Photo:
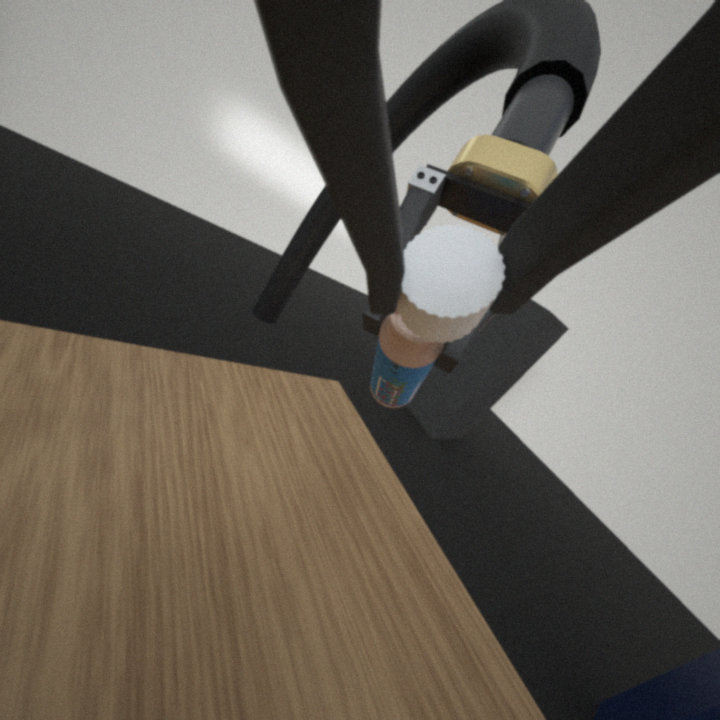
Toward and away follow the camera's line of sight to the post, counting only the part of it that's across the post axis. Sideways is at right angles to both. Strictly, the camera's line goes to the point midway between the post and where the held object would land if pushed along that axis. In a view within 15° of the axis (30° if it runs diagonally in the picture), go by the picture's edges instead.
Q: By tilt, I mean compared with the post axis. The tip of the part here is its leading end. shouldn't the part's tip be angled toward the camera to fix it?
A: yes
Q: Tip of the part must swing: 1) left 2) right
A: 1
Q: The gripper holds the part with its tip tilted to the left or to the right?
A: The tip is tilted to the right.
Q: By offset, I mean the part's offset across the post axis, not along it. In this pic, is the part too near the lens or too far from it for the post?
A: Too near
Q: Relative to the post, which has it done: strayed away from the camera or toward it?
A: toward
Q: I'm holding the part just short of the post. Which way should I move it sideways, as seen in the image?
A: Left.
